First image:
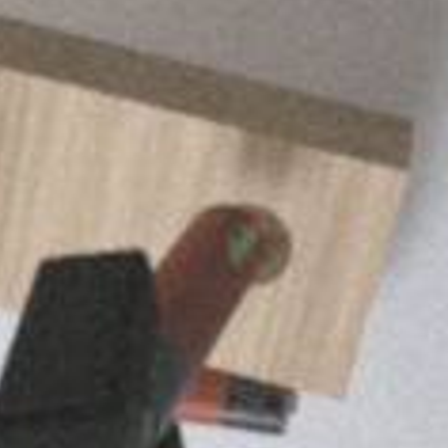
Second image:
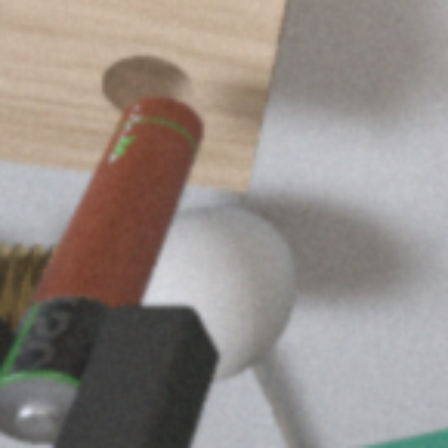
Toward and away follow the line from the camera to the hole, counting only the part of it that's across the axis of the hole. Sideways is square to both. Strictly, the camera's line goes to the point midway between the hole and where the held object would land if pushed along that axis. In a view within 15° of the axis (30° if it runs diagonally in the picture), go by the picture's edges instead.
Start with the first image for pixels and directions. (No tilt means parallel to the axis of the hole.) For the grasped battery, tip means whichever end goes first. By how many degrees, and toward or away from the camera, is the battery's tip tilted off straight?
3 degrees, toward the camera.

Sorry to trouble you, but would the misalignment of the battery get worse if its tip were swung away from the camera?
No

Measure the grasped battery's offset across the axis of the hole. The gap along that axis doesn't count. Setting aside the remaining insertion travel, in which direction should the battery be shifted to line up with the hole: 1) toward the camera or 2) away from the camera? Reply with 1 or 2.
2

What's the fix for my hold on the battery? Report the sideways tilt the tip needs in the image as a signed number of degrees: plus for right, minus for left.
-4°

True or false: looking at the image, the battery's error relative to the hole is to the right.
False

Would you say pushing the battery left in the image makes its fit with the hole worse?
Yes
